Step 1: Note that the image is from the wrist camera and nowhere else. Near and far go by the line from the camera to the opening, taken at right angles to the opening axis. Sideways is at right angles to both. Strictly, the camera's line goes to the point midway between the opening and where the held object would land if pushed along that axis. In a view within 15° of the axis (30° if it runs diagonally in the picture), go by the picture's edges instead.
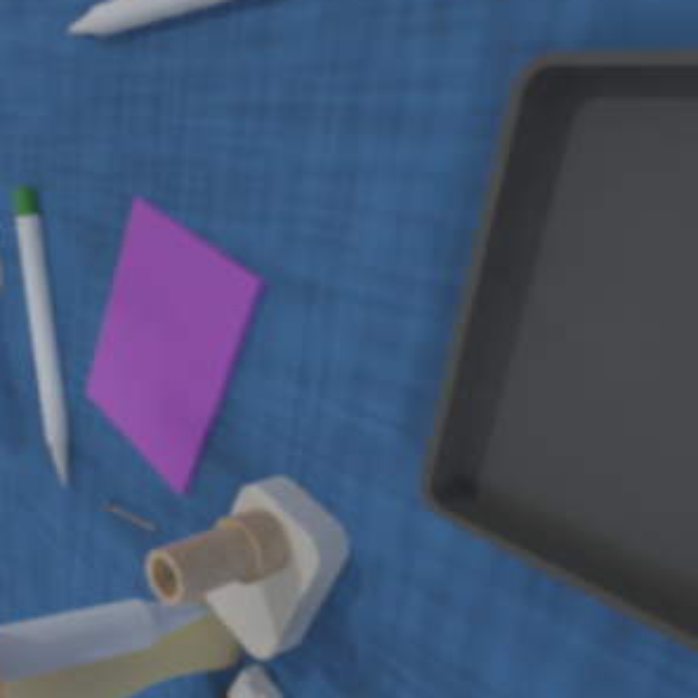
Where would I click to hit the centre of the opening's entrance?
(163, 578)
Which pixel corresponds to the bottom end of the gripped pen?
(212, 606)
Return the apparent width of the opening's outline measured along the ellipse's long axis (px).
42 px
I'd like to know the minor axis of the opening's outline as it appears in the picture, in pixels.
22 px
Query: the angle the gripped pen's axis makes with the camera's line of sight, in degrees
52°
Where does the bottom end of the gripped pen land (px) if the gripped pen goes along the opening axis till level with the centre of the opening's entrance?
(235, 597)
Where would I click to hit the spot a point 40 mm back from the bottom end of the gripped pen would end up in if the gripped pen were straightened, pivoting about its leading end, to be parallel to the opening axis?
(66, 667)
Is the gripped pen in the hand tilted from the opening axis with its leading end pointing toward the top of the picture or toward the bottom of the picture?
Down
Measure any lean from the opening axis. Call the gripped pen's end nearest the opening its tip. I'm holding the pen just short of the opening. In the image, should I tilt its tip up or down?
Up
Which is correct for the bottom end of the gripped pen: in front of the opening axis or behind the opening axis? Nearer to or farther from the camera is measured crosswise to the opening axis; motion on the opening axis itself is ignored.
In front
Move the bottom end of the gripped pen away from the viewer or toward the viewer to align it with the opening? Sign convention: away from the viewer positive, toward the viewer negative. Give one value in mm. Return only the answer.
24.5
